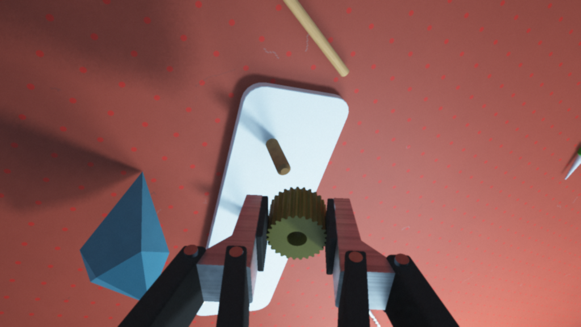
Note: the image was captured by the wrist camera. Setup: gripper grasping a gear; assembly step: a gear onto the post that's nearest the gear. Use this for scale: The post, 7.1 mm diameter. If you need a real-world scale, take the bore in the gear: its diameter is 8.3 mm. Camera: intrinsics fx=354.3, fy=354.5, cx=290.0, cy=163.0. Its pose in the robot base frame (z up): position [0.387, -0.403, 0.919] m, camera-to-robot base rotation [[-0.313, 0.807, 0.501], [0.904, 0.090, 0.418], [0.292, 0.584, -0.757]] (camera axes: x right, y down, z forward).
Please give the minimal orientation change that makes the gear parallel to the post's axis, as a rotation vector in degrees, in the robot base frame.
[-19, -3, 0]
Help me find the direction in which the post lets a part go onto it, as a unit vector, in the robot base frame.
[0.00, 0.00, -1.00]
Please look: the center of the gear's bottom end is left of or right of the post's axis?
left
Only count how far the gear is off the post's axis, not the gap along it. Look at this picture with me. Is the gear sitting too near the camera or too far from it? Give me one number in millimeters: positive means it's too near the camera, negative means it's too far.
-4.6 mm
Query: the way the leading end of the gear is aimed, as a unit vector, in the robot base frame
[-0.05, 0.33, -0.94]
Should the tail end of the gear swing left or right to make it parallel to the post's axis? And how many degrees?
right, 17°
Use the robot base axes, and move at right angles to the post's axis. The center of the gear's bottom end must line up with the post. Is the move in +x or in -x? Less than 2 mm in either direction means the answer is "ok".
-x
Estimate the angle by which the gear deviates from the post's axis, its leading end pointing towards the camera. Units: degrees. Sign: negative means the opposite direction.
-10
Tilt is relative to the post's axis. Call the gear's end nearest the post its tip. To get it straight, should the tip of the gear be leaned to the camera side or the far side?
Lean it 10° to the camera side.
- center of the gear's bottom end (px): (297, 208)
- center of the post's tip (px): (284, 171)
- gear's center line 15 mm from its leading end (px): (297, 232)
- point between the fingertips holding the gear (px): (297, 214)
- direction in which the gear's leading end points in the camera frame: [0.04, -0.56, 0.83]
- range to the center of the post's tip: 17.3 cm
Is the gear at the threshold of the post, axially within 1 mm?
no
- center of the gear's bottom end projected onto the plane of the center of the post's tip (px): (284, 179)
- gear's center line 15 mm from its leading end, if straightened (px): (308, 232)
